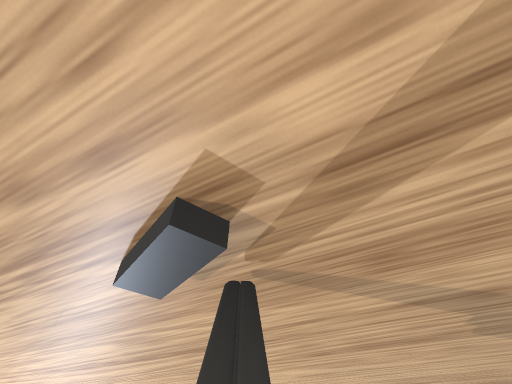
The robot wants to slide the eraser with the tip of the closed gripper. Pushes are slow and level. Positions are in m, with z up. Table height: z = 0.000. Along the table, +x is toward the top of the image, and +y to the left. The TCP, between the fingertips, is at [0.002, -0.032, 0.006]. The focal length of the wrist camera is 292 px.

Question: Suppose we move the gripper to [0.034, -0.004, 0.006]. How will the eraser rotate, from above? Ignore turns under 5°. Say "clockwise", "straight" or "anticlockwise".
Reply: anticlockwise

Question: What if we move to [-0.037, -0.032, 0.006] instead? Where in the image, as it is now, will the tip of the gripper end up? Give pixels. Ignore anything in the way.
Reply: [243, 318]

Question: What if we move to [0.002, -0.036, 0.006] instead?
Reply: [249, 284]
